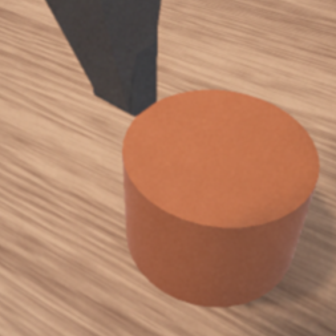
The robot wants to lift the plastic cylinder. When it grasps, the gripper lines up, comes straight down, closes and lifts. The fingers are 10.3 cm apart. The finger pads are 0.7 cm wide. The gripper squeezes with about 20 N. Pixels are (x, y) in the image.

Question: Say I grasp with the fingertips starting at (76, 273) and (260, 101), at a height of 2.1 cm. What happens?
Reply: It's held firmly, and lifts cleanly.
